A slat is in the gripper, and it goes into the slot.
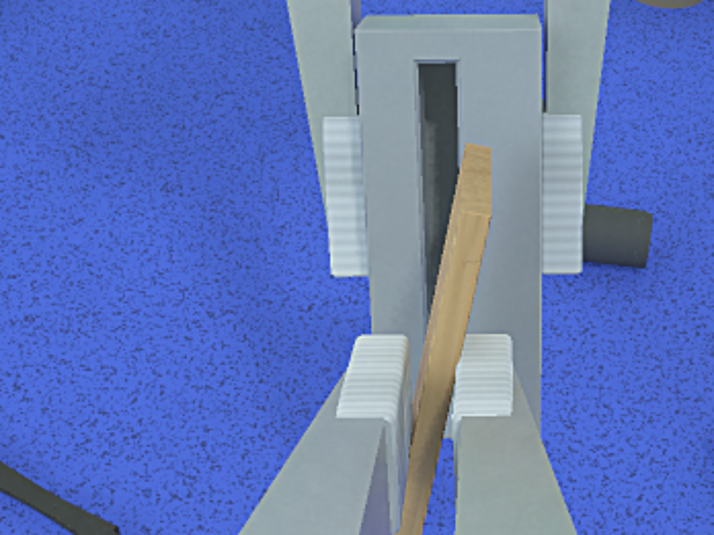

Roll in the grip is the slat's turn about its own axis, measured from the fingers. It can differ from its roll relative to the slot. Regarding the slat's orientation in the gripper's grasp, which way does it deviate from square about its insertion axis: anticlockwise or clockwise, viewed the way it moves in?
Clockwise
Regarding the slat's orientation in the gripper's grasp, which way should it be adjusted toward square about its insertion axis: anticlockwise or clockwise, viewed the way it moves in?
Anticlockwise
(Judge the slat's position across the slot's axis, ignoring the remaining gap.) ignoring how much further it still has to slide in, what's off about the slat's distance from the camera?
it's too far
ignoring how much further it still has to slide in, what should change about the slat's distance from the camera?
make it closer
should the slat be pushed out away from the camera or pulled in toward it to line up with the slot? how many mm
pulled in toward the camera, 8.5 mm
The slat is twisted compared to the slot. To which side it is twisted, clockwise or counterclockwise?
Clockwise
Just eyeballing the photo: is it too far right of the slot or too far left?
It's too far right.
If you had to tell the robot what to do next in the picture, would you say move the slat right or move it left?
I'd say move it left.
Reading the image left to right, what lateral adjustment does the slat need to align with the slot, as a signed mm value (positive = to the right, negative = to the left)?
-1.5 mm
